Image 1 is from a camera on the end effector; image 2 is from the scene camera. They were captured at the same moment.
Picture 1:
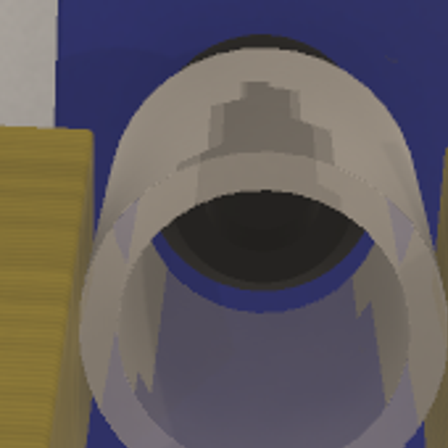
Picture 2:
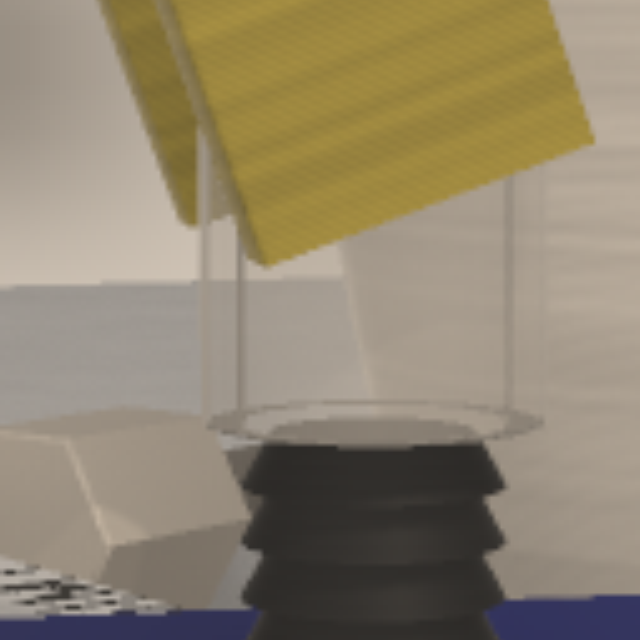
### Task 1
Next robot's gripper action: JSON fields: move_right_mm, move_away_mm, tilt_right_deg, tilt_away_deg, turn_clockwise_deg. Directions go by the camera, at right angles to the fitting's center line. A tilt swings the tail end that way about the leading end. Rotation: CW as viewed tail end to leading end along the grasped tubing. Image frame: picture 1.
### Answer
{"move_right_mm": 0.0, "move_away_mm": 0.0, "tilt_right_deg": 0, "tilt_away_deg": 0, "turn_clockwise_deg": 0}
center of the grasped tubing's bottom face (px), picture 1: (262, 197)
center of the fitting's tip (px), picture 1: (262, 194)
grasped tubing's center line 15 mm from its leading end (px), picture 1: (263, 269)
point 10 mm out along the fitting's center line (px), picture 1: (262, 240)
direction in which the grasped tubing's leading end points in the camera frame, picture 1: [0.04, -0.14, 0.99]
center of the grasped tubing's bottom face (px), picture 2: (374, 422)
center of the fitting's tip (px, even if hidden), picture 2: (373, 431)
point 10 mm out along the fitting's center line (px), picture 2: (374, 272)
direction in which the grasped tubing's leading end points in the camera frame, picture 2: [0.00, 1.00, 0.05]
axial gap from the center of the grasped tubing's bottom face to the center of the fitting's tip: 0.6 mm
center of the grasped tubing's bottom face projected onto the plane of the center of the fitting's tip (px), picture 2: (374, 431)
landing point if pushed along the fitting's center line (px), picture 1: (262, 194)
